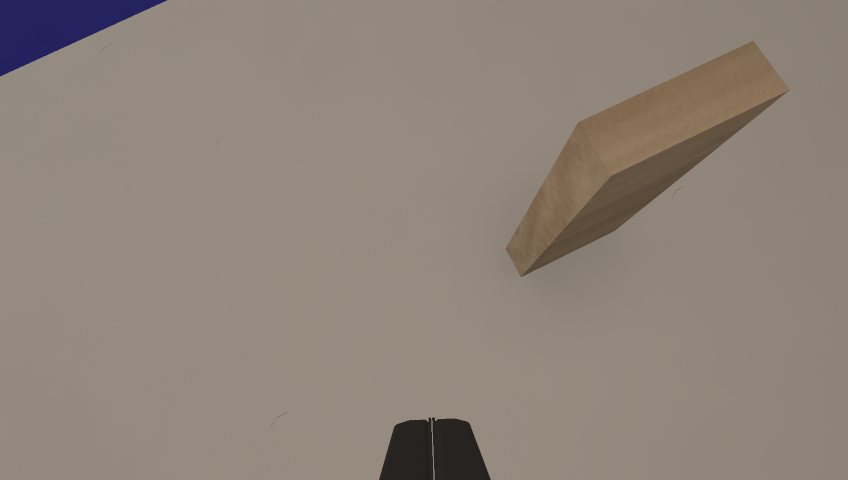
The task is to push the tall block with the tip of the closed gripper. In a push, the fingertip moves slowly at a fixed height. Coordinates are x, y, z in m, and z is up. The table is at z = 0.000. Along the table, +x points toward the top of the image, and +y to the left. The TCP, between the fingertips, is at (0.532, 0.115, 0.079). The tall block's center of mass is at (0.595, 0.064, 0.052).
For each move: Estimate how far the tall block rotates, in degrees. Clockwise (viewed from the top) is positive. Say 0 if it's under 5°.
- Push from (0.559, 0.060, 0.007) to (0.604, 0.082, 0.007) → 57
